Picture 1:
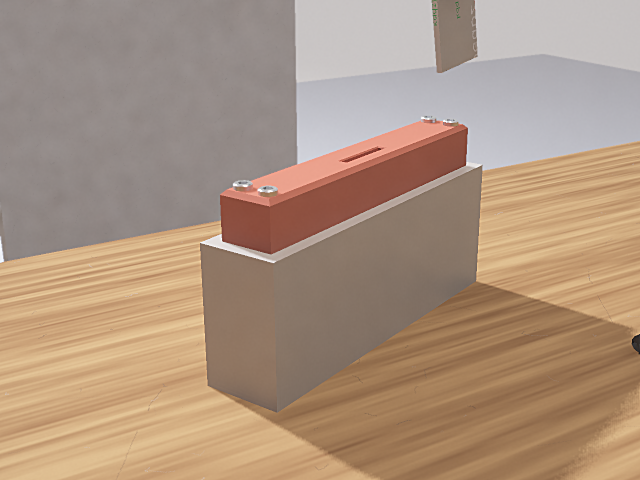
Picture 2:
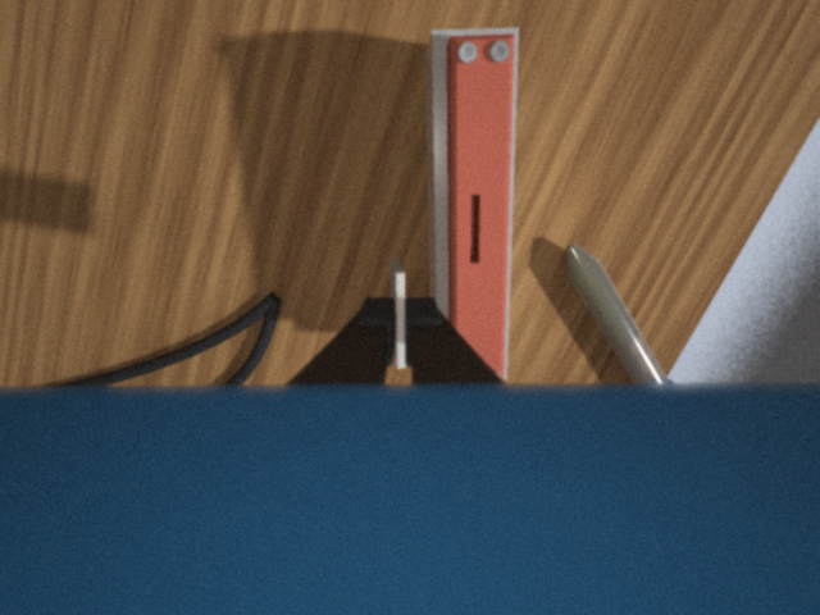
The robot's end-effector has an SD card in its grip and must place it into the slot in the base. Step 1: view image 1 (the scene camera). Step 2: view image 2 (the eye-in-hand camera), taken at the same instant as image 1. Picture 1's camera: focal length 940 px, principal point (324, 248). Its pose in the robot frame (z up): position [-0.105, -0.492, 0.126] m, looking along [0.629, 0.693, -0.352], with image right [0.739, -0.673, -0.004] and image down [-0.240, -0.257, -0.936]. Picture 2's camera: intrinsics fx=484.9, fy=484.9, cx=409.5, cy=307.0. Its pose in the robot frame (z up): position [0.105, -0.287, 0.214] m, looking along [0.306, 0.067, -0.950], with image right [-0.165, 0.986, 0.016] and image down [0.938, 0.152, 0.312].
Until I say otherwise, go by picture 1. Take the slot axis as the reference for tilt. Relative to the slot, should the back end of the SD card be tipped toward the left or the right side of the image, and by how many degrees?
Toward the right side, 6.2 degrees
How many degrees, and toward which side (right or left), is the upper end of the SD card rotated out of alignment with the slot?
6.2° to the left
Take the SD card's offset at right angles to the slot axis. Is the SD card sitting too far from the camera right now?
No
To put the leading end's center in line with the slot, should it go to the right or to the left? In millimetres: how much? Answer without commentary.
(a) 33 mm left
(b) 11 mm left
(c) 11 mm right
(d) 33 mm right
a
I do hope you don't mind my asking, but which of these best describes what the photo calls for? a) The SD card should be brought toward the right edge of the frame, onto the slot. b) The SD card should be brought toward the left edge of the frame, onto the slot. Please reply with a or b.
b
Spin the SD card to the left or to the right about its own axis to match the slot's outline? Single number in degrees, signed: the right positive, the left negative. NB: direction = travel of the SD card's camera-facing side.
+1.8
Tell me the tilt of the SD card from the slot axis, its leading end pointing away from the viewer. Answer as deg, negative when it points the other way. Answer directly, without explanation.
+2.7
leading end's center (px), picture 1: (457, 64)
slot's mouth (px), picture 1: (362, 154)
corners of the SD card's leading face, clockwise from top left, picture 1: (436, 72), (472, 56), (477, 56), (442, 73)
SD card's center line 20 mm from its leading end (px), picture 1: (454, 5)
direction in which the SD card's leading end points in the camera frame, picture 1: [0.12, 0.92, 0.38]
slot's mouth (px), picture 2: (474, 229)
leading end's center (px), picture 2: (394, 296)
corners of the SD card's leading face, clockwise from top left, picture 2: (390, 257), (397, 257), (397, 334), (391, 334)
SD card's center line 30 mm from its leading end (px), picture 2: (400, 320)
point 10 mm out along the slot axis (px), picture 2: (479, 234)
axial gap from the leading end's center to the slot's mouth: 33 mm
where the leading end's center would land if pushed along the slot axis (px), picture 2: (395, 270)
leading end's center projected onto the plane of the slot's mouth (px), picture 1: (453, 158)
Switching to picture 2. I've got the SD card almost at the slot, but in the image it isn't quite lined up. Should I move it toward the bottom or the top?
top
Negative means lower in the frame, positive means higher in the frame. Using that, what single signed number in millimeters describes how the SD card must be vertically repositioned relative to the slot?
+15 mm
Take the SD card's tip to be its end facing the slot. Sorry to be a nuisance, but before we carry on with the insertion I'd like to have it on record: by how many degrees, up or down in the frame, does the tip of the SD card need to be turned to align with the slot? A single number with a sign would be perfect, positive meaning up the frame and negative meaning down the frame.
+5.6°
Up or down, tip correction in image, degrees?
Up 5.6°
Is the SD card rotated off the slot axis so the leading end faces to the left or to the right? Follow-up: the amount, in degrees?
left, 3.8°
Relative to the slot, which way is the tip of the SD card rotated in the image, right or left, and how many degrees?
Left, 3.8 degrees
